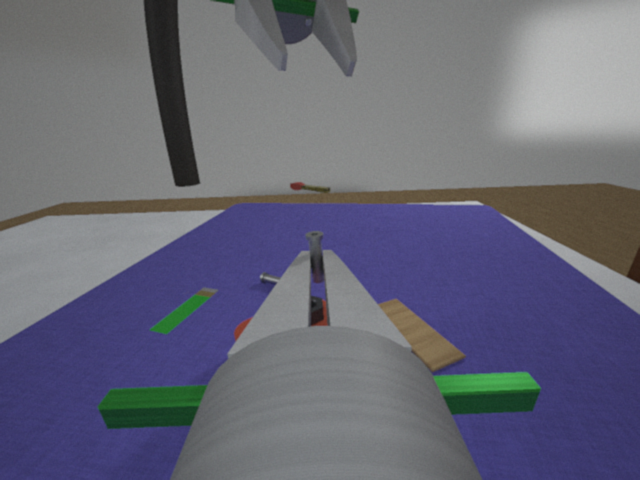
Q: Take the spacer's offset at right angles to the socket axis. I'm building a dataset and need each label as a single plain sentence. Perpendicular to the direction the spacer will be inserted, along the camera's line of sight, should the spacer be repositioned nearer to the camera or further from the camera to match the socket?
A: It should be repositioned nearer to the camera.
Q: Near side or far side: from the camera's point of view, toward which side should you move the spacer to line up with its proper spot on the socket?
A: Near side
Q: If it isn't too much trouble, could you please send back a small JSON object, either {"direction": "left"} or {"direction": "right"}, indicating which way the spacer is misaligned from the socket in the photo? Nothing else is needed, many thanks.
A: {"direction": "right"}
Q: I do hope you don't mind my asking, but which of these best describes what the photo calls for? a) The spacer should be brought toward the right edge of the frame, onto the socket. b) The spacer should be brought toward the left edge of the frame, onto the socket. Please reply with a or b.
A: b
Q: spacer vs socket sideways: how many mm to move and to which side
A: 6 mm, left
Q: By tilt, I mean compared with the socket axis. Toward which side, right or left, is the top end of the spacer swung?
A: left
